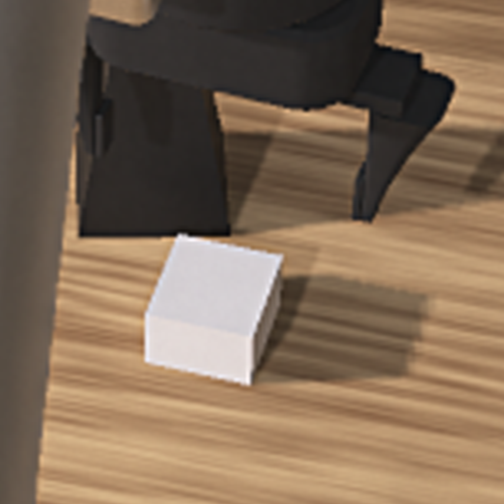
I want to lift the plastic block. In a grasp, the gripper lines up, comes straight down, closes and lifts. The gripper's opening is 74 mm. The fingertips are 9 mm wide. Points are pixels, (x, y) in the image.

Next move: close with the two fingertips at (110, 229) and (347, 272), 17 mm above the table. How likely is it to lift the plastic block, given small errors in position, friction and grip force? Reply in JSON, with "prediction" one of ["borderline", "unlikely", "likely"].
{"prediction": "borderline"}
